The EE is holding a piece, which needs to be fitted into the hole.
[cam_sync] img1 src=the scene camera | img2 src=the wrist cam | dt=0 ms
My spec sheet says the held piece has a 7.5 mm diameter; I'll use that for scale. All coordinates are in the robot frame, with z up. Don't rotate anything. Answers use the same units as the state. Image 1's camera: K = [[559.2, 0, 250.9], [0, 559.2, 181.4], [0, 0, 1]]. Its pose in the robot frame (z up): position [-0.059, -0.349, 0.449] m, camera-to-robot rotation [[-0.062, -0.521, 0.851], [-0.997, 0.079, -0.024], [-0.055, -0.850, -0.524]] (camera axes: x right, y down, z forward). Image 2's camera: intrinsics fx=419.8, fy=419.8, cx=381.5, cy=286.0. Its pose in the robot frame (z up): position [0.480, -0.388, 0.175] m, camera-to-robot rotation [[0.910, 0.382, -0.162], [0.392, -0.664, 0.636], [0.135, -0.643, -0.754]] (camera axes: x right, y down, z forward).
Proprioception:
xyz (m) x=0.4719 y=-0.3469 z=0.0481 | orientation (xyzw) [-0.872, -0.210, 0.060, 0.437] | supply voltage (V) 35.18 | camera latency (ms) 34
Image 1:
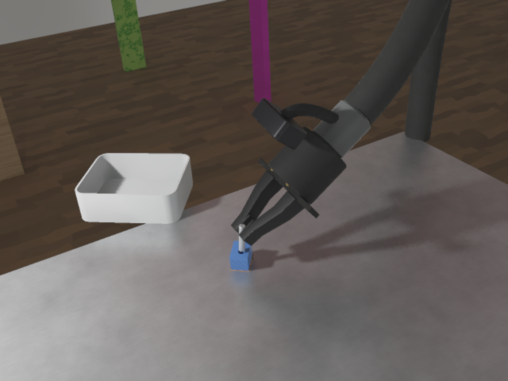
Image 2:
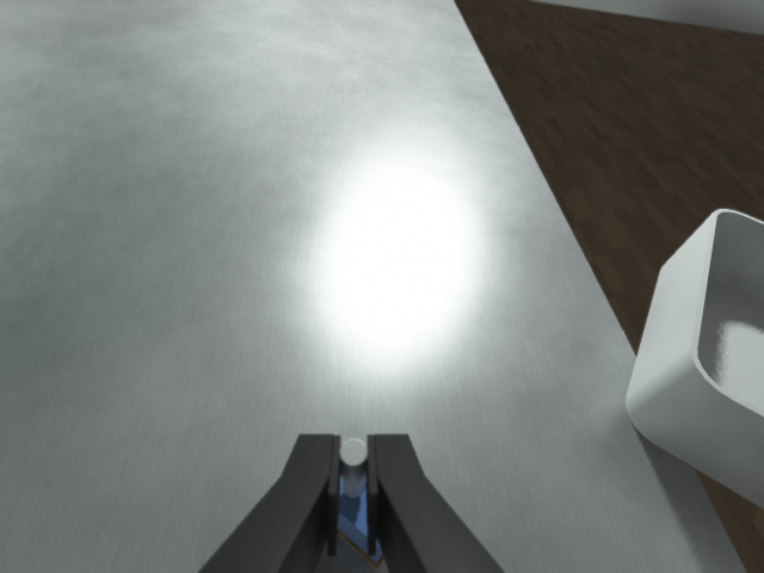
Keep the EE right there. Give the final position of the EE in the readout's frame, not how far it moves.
x=0.4719 y=-0.3469 z=0.0481

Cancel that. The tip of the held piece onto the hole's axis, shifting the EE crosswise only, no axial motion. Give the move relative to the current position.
x=-0.0003 y=0.0008 z=-0.0001
